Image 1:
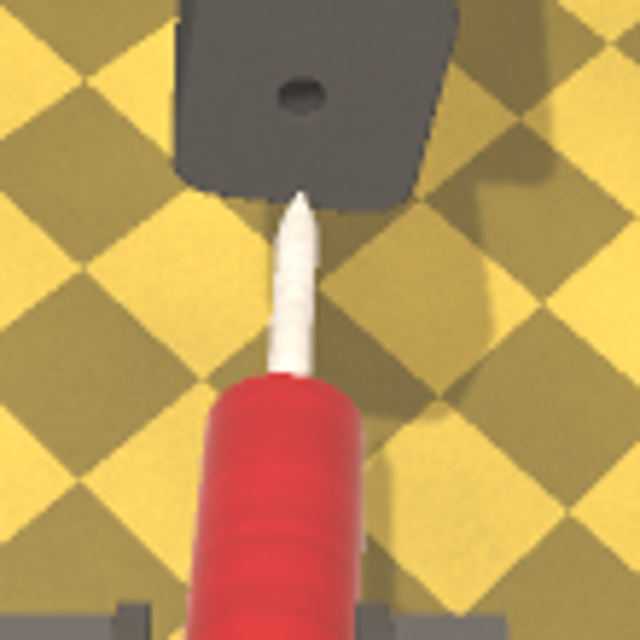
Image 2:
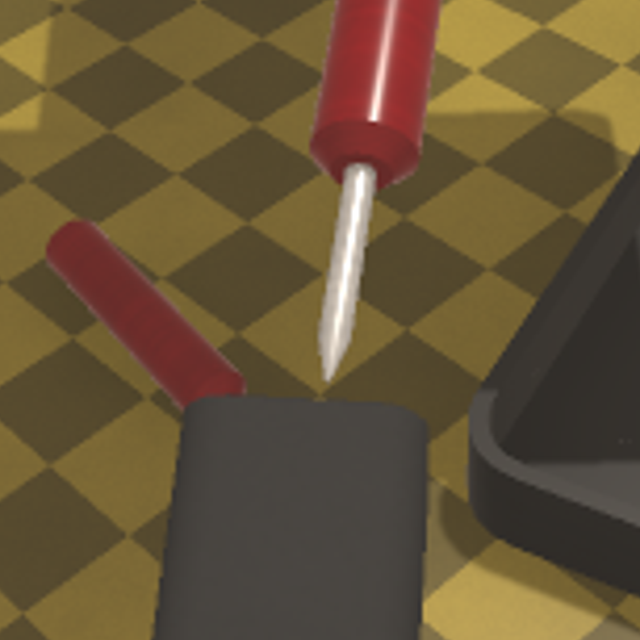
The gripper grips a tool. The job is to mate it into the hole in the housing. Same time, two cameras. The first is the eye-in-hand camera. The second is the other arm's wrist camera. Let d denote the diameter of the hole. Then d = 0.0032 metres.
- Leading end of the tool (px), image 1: [300, 193]
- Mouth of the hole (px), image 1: [301, 99]
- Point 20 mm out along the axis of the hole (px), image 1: [307, 294]
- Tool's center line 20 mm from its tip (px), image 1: [286, 406]
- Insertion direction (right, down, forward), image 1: [0.02, -0.63, 0.78]
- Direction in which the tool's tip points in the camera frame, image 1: [0.08, -0.63, 0.78]
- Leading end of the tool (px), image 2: [327, 381]
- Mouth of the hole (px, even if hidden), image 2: [318, 461]
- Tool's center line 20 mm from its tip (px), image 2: [361, 173]
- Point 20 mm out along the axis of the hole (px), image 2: [339, 237]
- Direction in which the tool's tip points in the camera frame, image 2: [-0.17, 0.87, -0.47]
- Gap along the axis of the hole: 7.9 mm
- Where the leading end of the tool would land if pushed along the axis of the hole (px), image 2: [318, 472]
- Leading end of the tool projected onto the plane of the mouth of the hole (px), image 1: [298, 121]

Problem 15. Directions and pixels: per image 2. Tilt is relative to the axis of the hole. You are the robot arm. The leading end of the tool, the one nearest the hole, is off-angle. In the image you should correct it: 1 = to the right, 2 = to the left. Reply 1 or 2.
1

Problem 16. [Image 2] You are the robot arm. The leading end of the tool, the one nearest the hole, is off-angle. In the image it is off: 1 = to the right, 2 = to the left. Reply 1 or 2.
2

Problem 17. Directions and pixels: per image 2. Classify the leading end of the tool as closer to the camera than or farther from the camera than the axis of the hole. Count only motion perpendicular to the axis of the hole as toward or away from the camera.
Farther

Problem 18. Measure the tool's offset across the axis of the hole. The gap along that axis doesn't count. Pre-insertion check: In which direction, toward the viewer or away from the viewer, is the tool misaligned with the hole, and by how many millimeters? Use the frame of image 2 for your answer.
Away from the viewer, 1.9 mm
